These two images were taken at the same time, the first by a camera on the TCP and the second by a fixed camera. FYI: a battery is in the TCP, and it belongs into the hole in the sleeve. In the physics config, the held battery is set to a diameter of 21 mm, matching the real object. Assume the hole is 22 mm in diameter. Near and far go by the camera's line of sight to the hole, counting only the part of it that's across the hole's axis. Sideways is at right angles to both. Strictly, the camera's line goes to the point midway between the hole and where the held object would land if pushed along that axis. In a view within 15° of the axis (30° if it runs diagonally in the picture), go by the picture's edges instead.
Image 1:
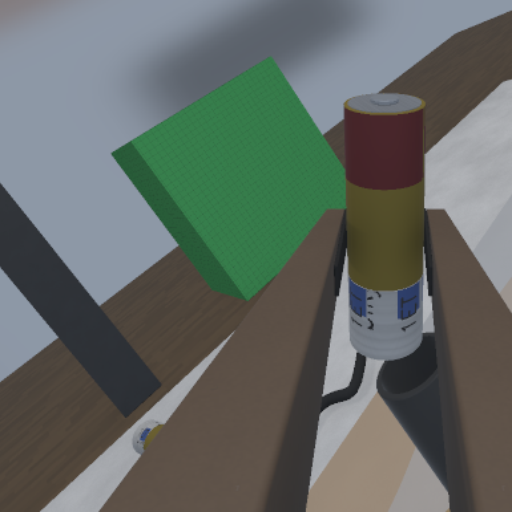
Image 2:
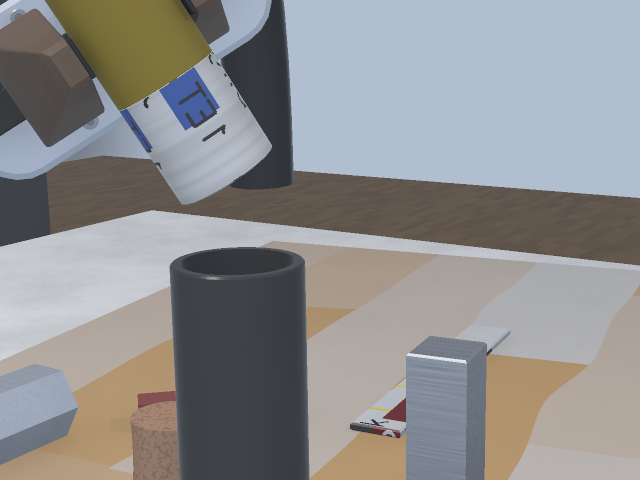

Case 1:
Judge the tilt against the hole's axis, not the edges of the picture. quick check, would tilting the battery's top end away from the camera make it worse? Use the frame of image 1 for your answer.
no

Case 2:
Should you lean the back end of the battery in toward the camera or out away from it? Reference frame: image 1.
away

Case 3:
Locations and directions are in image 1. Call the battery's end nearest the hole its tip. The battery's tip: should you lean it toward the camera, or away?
toward

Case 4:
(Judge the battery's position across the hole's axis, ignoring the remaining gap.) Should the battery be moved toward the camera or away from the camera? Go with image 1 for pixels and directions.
away from the camera

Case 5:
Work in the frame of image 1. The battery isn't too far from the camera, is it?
No, it isn't.

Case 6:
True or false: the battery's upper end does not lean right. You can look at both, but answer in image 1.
false
